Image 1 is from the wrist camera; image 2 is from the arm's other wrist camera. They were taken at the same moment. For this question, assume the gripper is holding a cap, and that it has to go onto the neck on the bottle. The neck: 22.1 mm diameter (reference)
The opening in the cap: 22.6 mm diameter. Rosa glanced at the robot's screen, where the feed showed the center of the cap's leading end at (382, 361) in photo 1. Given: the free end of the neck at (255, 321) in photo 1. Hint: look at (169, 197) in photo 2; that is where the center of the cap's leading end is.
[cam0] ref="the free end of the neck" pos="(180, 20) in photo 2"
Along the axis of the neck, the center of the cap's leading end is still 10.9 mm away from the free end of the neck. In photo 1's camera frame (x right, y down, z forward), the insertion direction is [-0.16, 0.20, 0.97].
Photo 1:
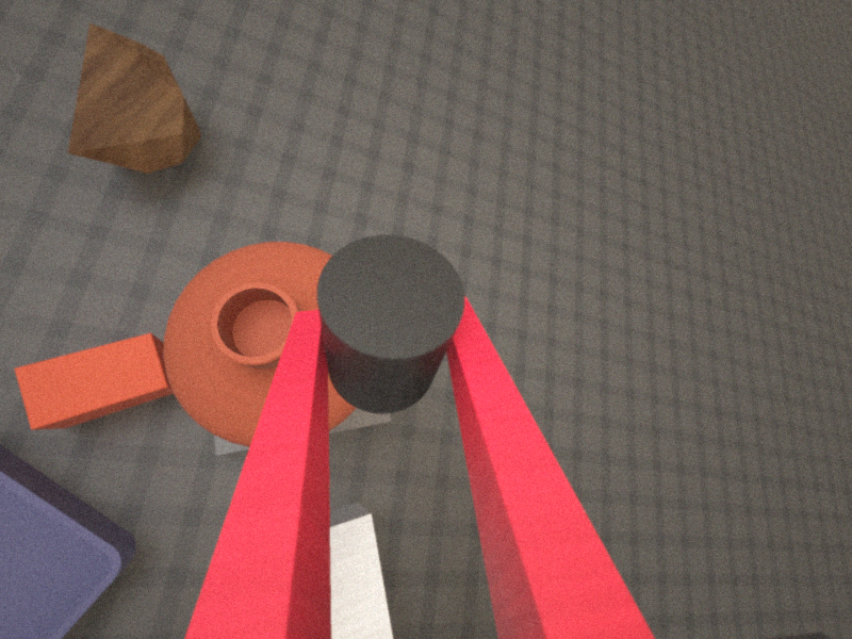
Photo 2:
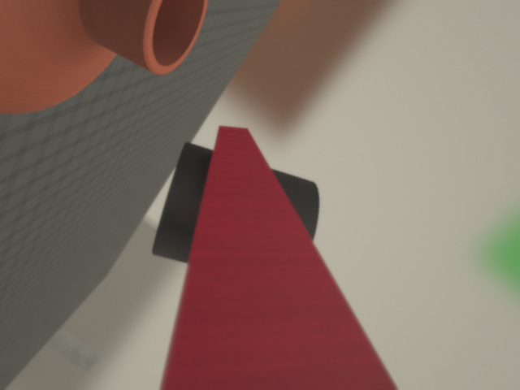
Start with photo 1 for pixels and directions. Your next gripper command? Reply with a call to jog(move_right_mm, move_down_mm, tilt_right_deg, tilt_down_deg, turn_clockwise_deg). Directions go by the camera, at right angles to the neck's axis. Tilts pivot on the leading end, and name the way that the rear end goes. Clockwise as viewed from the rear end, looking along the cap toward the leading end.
jog(-32.2, -10.7, 0, 18, 0)
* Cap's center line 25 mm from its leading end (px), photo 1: (390, 306)
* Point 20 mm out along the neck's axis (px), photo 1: (231, 303)
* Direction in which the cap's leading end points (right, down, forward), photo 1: [-0.15, 0.50, 0.85]
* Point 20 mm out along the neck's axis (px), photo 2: (273, 68)
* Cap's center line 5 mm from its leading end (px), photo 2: (191, 203)
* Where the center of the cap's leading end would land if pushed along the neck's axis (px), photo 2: (126, 174)
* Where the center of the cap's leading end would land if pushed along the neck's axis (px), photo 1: (380, 365)
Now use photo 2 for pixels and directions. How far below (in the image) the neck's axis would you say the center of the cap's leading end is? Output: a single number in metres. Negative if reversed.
0.033
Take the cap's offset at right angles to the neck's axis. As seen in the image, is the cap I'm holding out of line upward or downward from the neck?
downward
